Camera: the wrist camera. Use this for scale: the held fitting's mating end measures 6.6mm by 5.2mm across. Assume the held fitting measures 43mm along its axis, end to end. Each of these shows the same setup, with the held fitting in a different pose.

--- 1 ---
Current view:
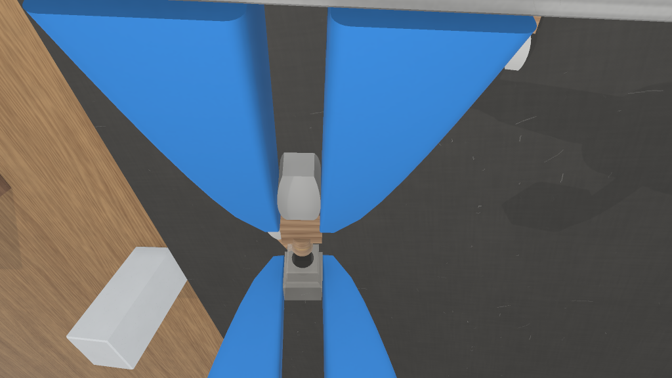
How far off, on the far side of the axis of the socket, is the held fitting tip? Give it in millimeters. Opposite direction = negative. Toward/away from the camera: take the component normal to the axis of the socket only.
0.0
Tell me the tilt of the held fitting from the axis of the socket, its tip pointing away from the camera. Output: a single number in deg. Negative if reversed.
0
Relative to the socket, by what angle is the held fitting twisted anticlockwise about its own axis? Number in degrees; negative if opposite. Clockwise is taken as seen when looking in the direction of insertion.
0

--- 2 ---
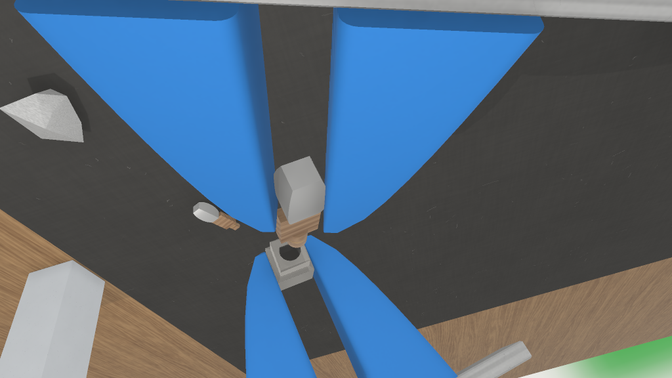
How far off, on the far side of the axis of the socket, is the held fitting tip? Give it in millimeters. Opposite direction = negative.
1.3
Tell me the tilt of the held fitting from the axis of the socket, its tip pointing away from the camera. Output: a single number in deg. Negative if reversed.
0
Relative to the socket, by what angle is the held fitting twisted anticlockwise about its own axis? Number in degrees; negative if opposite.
3

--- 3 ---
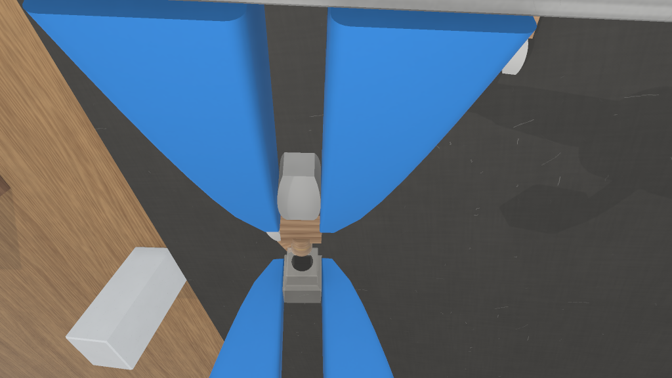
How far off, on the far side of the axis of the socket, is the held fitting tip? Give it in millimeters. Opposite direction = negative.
0.0
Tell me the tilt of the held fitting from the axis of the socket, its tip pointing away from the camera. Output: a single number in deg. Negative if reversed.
0
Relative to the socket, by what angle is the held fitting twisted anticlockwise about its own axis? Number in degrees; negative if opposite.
0

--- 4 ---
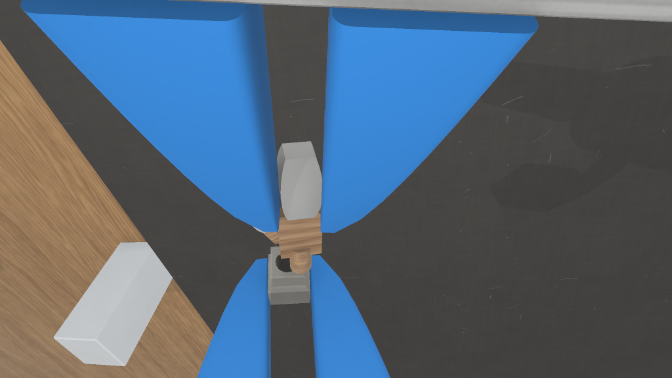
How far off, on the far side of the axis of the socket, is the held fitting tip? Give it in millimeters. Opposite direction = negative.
-2.3
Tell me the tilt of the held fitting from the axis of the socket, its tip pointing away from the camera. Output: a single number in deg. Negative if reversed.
-18
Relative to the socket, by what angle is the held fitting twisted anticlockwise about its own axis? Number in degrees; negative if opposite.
7

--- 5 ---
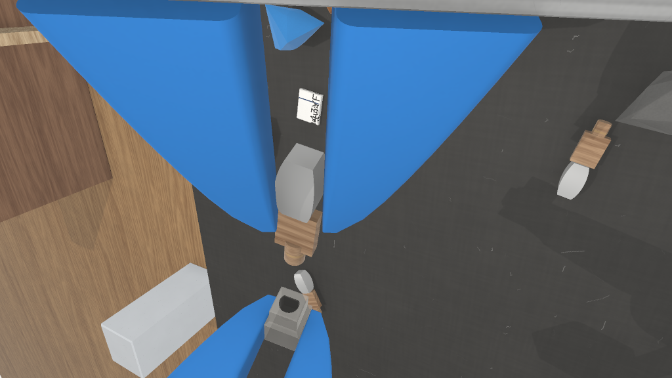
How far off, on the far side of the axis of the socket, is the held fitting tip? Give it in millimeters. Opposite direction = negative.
2.5
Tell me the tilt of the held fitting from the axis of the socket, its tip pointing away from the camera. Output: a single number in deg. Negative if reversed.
0
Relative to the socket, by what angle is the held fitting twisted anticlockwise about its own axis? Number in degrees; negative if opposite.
-2

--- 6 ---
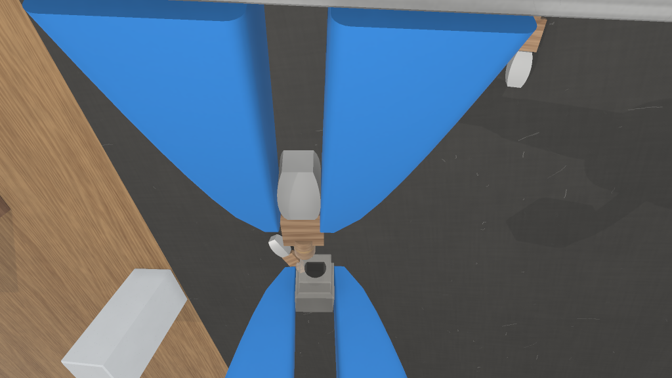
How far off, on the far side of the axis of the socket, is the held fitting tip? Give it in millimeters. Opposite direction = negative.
0.8
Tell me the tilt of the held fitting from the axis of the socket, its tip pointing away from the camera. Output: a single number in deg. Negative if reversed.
0
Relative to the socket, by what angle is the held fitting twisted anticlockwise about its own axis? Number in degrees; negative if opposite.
0
